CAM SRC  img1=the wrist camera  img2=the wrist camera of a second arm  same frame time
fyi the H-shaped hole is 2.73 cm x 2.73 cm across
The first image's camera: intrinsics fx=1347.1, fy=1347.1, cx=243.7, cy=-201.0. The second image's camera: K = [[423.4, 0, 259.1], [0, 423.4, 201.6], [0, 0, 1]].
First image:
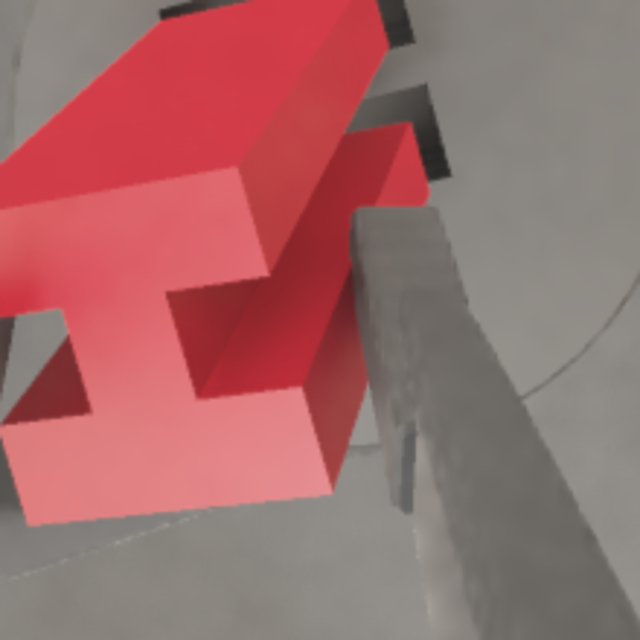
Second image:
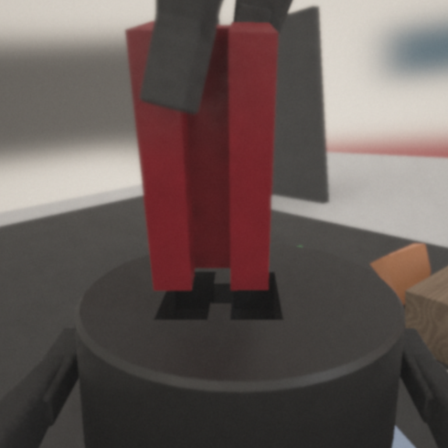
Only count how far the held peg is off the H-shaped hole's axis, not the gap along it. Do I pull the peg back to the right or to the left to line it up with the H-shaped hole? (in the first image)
right

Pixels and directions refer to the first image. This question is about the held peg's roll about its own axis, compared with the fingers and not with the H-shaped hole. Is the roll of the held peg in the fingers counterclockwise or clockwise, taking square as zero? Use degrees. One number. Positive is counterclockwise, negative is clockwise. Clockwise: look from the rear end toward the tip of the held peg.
+17

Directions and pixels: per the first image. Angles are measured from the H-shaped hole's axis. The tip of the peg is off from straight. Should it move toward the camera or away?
away

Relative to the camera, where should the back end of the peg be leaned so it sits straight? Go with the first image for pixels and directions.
Toward the camera

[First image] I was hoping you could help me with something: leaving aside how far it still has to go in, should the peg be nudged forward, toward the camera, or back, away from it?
back

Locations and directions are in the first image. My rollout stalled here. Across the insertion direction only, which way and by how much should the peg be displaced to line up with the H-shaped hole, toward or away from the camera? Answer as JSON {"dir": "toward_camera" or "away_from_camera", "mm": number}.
{"dir": "away_from_camera", "mm": 2}

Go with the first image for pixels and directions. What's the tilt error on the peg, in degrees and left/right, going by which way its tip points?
14° right

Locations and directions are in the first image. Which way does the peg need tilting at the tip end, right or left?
Left
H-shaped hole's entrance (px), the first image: [305, 93]
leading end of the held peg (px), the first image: [292, 105]
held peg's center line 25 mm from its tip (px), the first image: [227, 203]
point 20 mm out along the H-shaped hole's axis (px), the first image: [308, 152]
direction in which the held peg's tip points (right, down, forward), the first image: [0.27, -0.13, 0.96]
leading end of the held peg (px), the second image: [214, 258]
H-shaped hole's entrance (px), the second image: [222, 292]
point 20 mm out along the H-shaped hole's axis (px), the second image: [222, 212]
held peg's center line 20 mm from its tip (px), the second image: [212, 179]
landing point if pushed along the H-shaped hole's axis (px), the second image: [214, 294]
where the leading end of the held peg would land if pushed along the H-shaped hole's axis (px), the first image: [291, 80]

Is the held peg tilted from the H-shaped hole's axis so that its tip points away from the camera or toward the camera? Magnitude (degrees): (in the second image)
14° away

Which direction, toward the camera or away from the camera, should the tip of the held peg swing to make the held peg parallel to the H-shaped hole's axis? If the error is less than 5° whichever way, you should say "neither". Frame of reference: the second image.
toward

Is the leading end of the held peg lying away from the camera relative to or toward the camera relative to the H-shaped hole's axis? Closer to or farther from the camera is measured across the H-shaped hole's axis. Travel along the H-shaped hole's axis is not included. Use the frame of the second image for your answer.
toward

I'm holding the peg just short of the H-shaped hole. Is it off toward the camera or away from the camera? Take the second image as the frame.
It's off toward the camera.
